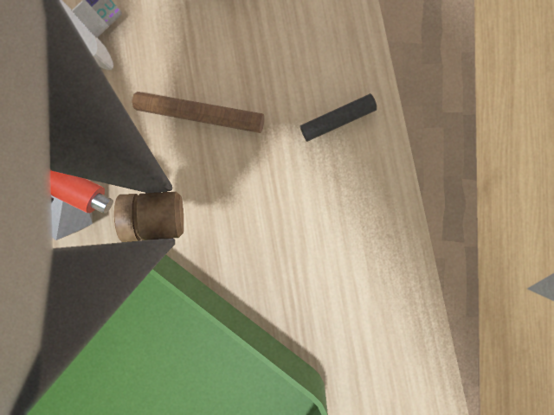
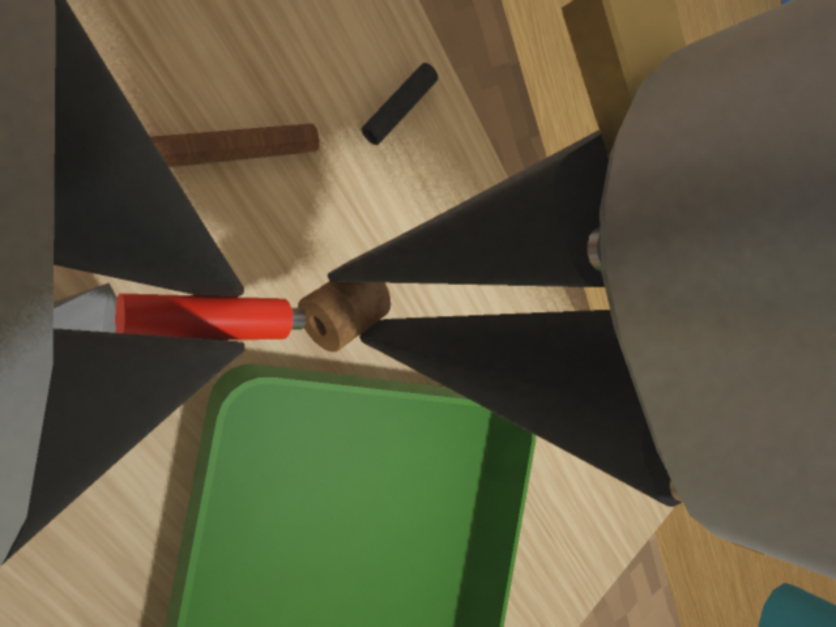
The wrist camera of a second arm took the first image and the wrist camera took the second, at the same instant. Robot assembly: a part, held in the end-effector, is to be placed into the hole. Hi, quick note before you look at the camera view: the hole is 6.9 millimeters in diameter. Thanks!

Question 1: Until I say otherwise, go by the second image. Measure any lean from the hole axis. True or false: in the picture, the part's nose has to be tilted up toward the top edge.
True

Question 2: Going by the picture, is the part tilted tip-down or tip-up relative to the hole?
tip-down
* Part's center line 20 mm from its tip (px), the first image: [61, 183]
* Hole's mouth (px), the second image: [318, 326]
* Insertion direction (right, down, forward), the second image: [0.64, -0.50, 0.59]
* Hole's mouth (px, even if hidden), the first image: [120, 218]

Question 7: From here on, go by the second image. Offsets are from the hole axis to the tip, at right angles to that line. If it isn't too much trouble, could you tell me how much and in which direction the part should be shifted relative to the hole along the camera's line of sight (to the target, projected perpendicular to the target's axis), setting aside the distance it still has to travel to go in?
2.1 mm away from the camera

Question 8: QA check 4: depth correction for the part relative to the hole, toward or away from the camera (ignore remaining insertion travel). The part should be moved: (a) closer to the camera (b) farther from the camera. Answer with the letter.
b
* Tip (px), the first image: [108, 206]
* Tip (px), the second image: [301, 318]
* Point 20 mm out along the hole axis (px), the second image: [264, 362]
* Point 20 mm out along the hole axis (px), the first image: [66, 221]
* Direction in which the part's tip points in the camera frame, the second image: [0.77, 0.01, 0.64]
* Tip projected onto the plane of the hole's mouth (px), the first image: [119, 205]
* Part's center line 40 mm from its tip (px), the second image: [151, 318]
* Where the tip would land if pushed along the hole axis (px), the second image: [311, 311]
